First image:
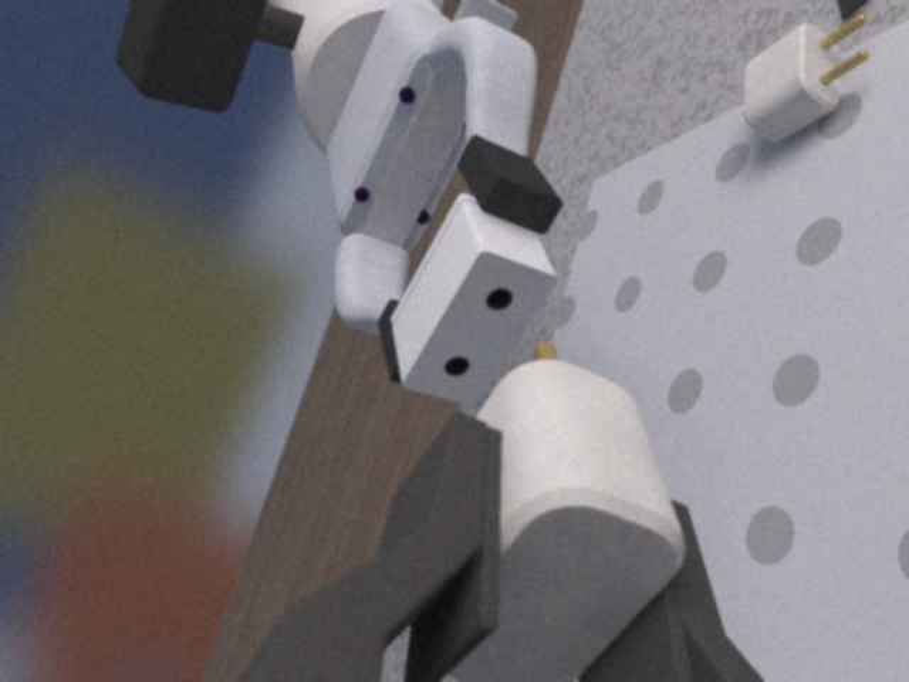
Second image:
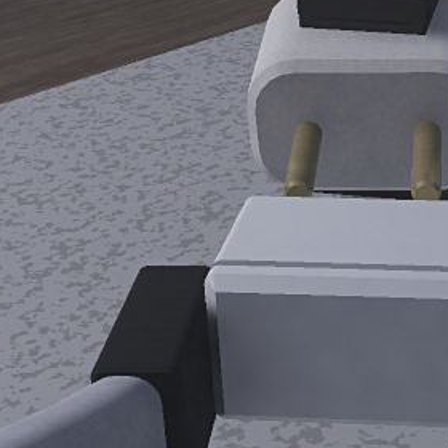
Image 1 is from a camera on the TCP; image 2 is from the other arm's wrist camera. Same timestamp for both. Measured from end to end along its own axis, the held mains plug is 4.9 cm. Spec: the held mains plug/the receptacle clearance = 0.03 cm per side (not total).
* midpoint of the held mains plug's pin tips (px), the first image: [518, 390]
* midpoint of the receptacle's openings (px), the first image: [477, 334]
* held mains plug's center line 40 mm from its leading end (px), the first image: [541, 556]
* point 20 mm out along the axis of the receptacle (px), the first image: [497, 397]
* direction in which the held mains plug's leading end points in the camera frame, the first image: [-0.01, -0.52, 0.86]
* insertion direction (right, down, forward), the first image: [-0.17, -0.61, 0.77]
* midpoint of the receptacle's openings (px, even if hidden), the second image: [392, 267]
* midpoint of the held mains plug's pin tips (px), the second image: [361, 194]
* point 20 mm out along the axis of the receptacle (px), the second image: [403, 210]
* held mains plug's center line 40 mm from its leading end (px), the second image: [374, 72]
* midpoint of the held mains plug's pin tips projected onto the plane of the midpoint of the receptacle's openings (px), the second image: [342, 263]
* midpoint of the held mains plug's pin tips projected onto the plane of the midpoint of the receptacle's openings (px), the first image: [490, 310]
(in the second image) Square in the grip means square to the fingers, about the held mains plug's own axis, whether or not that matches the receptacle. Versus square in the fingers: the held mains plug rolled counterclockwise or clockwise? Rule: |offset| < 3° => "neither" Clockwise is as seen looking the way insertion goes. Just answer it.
neither
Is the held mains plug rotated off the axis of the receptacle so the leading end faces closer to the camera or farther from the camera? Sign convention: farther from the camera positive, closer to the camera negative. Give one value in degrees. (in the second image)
10
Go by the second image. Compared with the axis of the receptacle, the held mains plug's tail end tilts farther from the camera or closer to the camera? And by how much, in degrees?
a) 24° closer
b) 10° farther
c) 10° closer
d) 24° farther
c
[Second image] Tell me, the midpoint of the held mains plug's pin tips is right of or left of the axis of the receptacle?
left
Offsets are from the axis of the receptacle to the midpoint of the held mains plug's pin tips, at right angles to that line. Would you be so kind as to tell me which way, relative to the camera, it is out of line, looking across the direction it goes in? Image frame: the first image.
Toward the camera
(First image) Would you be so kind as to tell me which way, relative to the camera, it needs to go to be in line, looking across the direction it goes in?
Away from the camera
